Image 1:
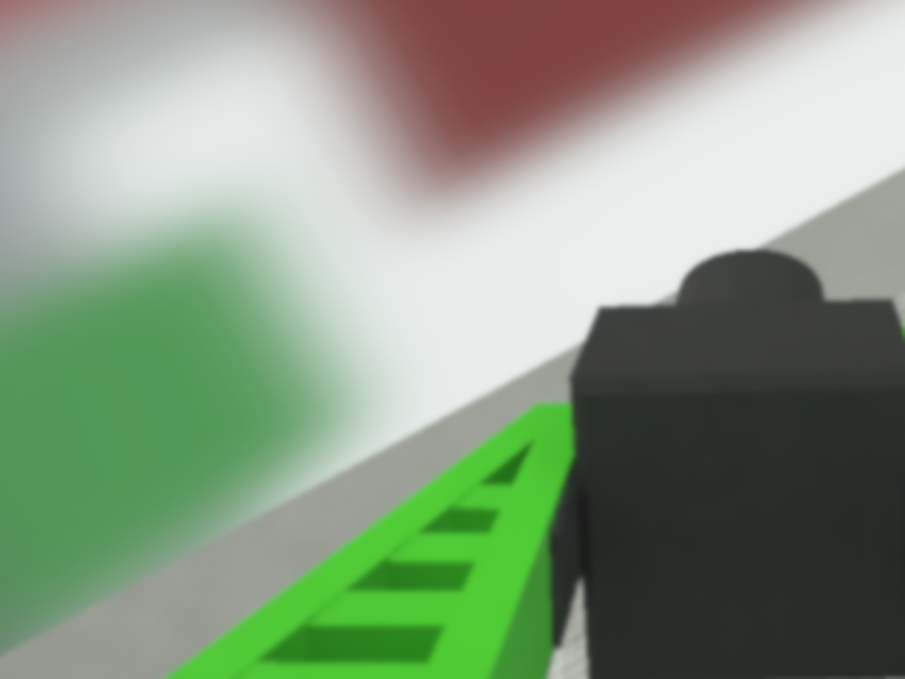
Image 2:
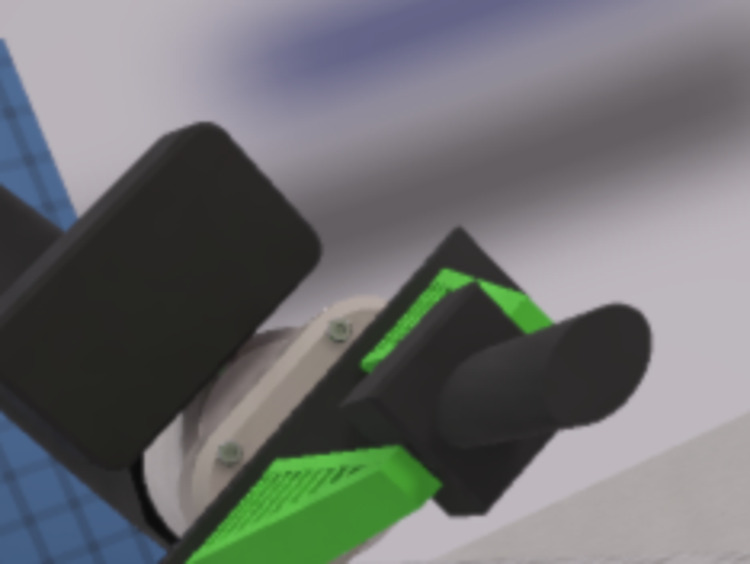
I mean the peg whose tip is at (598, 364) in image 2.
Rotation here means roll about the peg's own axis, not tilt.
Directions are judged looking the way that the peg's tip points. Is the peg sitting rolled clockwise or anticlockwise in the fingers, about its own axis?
anticlockwise
